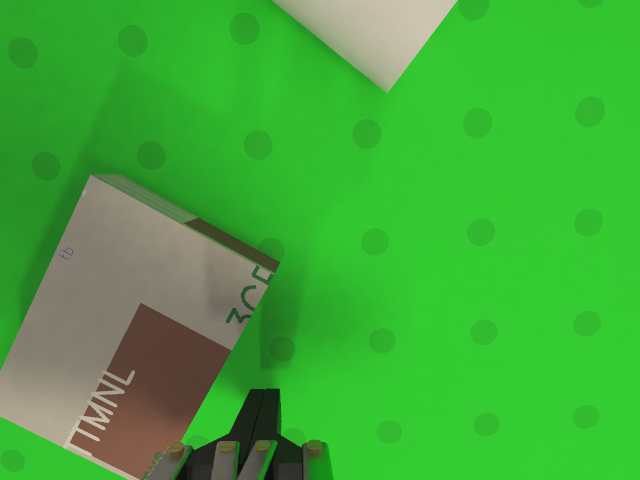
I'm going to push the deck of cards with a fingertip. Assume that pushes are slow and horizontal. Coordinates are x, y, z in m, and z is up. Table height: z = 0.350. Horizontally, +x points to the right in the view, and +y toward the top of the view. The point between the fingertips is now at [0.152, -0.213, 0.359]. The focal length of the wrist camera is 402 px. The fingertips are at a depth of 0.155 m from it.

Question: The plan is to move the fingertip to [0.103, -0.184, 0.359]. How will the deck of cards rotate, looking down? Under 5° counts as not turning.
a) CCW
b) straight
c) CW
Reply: b
